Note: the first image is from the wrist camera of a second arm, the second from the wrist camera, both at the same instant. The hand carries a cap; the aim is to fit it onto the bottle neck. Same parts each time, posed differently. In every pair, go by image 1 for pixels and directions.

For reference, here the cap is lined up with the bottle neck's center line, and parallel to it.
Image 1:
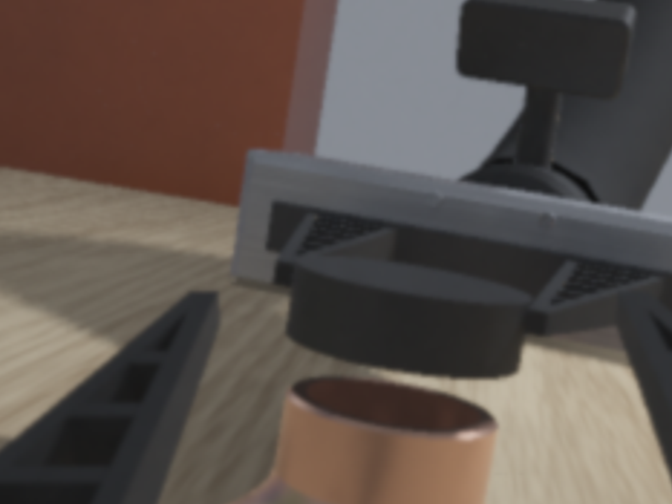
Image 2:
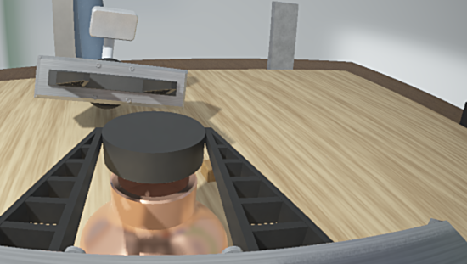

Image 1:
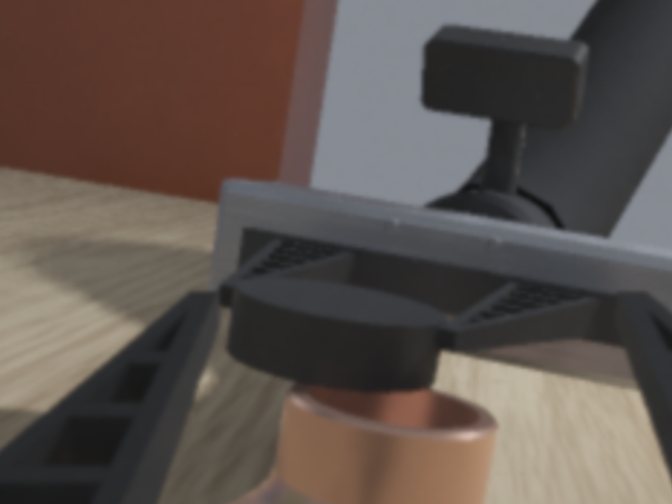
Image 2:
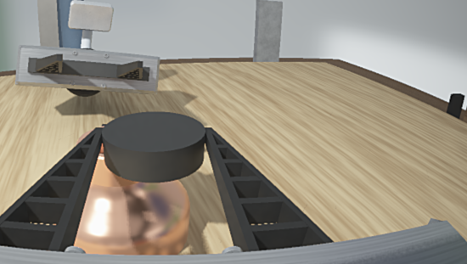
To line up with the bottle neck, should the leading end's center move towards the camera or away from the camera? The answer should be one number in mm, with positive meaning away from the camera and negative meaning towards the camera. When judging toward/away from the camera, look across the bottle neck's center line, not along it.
-27.7
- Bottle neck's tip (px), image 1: (393, 402)
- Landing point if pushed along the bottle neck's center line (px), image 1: (331, 365)

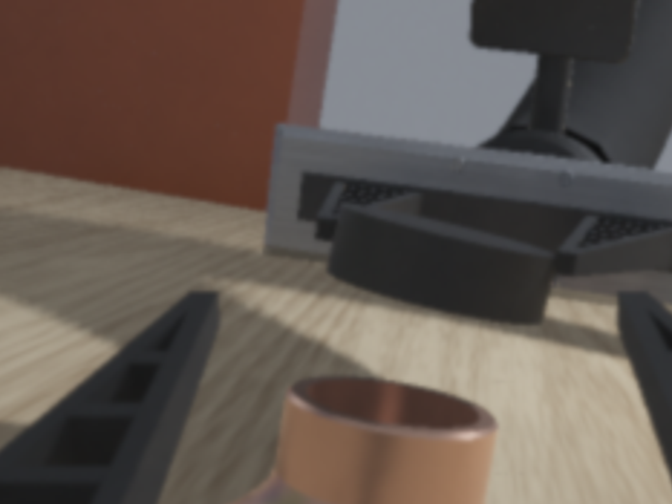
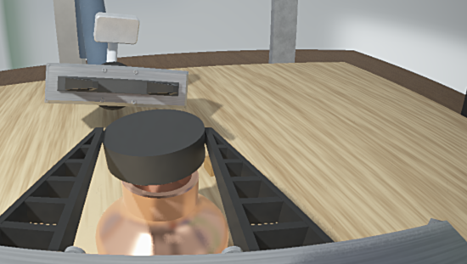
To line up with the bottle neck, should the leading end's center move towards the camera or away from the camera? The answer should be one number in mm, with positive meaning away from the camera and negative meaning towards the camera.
-17.5
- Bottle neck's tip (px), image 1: (393, 402)
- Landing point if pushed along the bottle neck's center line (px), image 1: (418, 389)

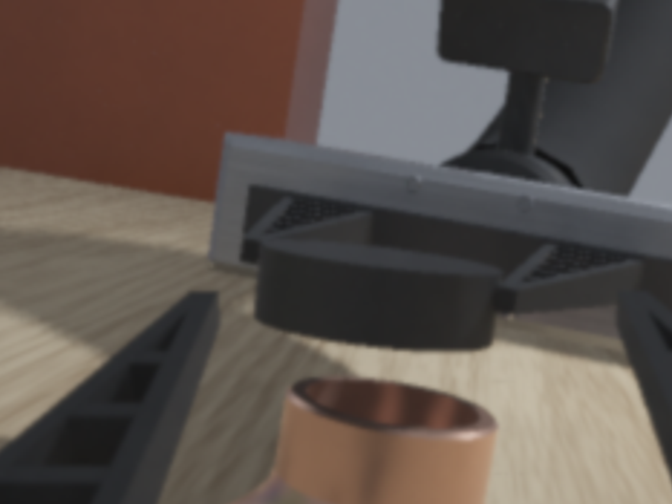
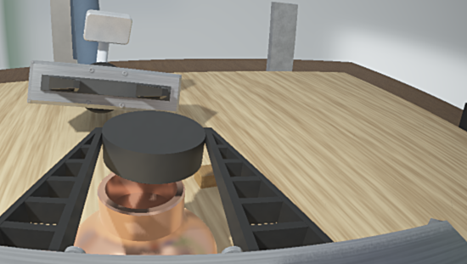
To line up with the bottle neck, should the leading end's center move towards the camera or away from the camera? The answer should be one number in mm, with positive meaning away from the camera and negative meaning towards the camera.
3.0
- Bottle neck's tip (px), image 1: (393, 402)
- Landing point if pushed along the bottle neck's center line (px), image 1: (361, 400)

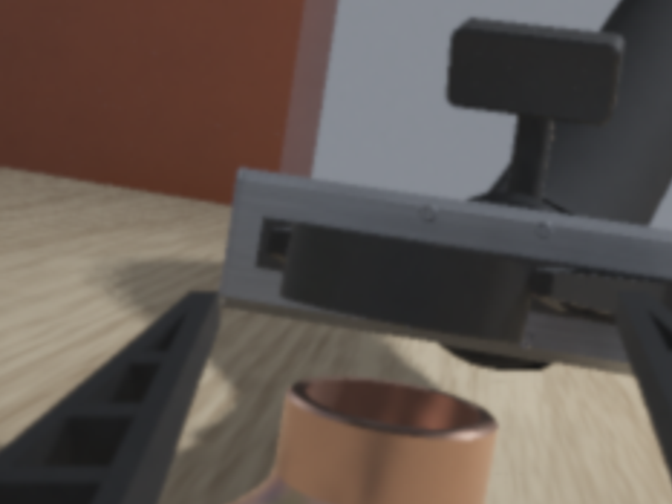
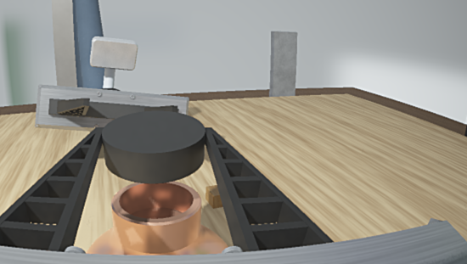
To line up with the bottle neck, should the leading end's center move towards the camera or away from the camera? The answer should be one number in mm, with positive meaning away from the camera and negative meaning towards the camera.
8.8
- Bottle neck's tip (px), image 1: (393, 402)
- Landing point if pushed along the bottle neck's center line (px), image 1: (385, 410)
